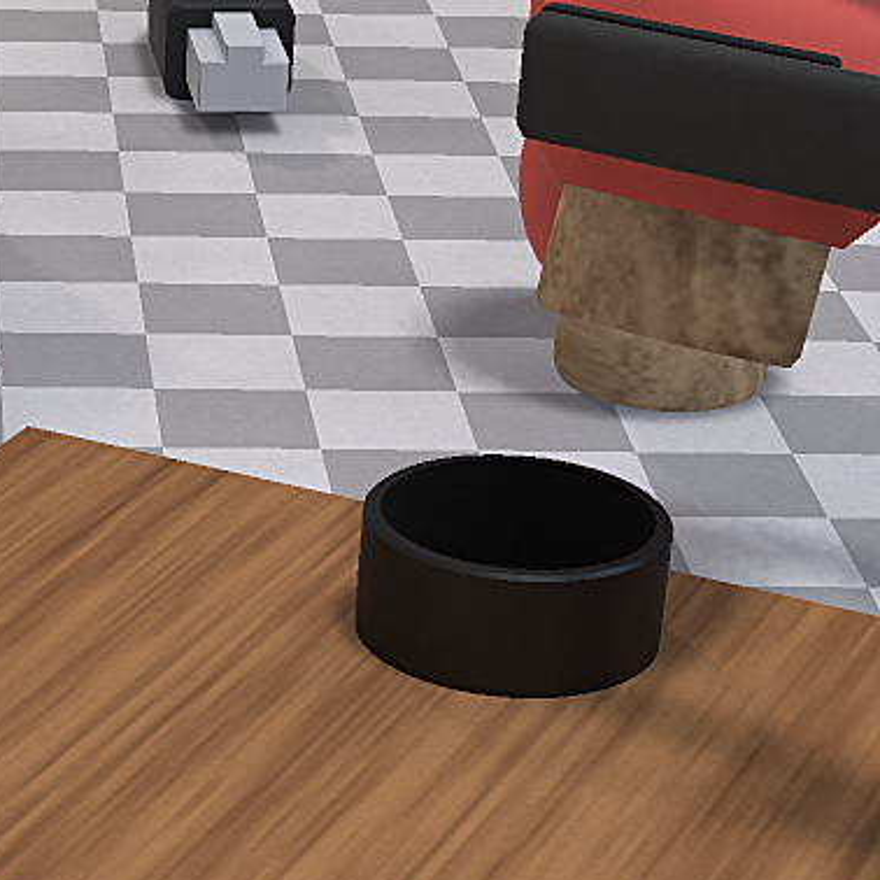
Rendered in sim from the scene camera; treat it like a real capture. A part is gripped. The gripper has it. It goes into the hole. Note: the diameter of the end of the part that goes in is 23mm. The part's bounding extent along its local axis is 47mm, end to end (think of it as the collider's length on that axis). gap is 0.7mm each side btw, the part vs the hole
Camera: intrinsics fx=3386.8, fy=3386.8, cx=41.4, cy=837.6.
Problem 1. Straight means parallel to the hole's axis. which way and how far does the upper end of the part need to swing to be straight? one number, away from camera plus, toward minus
-18°
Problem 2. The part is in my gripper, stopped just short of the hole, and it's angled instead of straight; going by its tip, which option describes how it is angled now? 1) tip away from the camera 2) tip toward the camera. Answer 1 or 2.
2
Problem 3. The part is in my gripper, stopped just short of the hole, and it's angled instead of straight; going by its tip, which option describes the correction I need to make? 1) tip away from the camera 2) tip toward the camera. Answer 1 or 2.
1
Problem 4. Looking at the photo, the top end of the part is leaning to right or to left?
right
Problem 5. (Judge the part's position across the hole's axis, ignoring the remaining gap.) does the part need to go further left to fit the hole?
yes
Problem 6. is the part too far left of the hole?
no
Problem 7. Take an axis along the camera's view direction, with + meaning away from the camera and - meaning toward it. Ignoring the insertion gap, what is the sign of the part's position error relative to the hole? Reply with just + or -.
-
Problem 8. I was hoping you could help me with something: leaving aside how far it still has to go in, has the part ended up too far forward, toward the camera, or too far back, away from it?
forward
